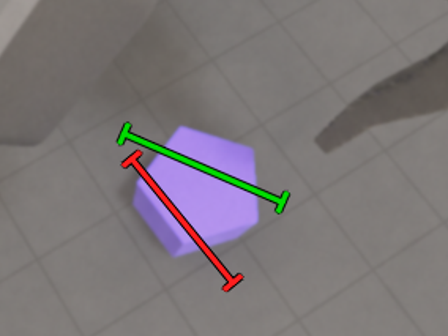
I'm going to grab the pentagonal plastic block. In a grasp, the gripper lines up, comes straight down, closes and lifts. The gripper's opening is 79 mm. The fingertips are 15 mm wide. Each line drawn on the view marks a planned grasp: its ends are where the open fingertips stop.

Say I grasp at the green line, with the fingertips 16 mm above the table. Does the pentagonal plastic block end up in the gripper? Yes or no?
Yes
